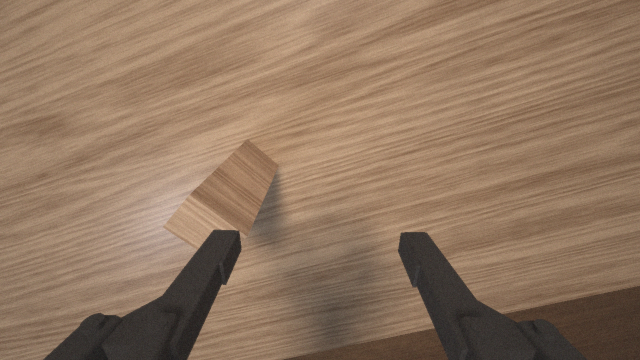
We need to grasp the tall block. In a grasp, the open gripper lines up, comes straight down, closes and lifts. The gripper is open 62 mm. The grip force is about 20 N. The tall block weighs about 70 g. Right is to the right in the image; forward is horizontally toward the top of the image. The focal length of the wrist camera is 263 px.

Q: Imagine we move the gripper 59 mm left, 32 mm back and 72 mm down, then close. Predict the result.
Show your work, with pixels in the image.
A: Open fingertips: (190, 215) and (280, 216)
Their height above the table: 79 mm
Way in: clear.
The fingers overlap it by 36 mm from their tips.
They meet a corner or a slope.
That's too steep for friction to hold.
Answer: It slips out as the fingers close.
